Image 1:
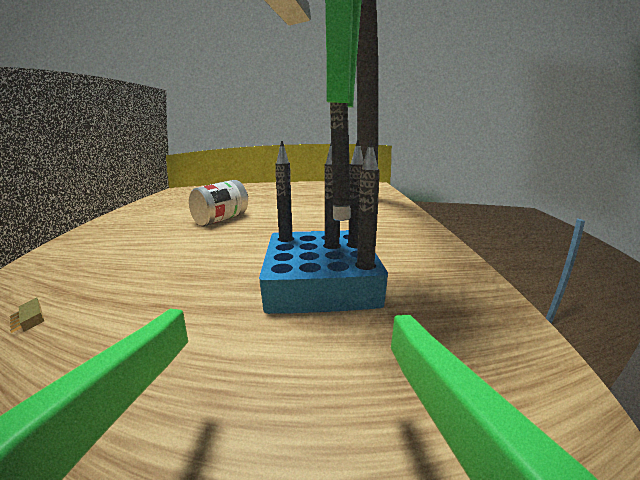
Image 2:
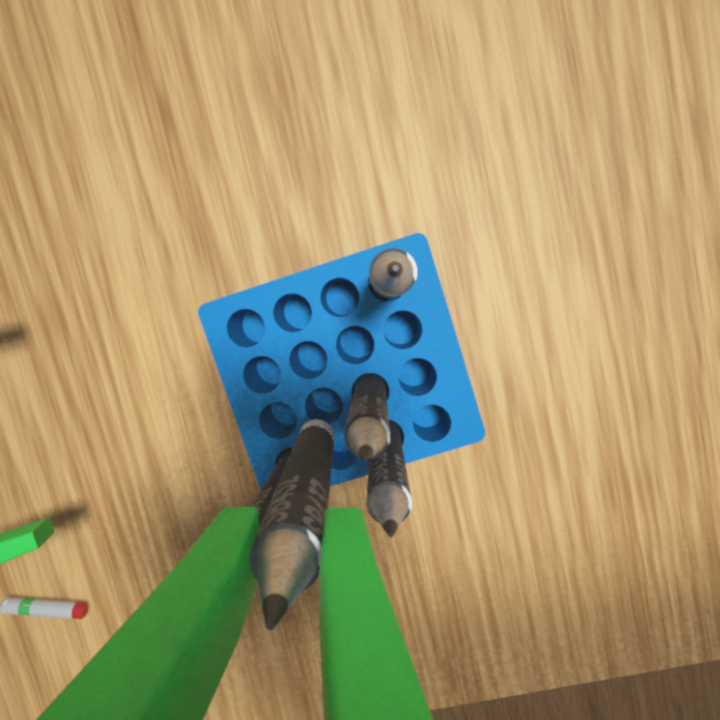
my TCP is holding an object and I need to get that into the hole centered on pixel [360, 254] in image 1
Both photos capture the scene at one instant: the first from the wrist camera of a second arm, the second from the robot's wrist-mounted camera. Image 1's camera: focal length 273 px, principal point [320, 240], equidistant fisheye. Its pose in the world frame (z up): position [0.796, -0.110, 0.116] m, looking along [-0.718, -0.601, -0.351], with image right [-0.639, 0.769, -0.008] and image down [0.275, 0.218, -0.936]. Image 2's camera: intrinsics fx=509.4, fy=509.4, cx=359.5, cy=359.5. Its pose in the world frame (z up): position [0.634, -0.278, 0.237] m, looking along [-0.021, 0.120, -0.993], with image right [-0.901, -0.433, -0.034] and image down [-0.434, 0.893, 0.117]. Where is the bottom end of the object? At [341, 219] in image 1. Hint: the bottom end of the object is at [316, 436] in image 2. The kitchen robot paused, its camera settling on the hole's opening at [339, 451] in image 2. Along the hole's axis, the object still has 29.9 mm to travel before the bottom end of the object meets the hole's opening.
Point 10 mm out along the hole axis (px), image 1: [360, 242]
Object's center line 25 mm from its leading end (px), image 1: [341, 186]
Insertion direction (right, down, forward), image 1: [0.01, 0.94, 0.35]
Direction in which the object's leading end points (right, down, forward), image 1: [0.03, 0.96, 0.28]
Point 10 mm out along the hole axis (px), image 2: [337, 458]
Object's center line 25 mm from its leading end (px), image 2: [312, 454]
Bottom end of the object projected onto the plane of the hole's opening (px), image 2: [325, 417]
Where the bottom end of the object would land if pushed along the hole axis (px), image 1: [341, 255]

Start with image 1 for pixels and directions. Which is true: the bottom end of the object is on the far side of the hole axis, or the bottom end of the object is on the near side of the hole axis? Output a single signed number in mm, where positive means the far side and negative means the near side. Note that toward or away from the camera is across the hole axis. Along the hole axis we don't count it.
-3.9

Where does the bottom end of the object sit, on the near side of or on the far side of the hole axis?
Near side

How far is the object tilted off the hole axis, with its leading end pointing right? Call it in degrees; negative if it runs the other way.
1.9

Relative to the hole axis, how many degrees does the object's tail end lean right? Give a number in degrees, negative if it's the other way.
-1.9

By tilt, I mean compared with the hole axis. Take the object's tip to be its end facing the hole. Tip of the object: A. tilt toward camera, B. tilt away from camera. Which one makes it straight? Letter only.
B

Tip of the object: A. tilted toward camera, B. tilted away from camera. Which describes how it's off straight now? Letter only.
A
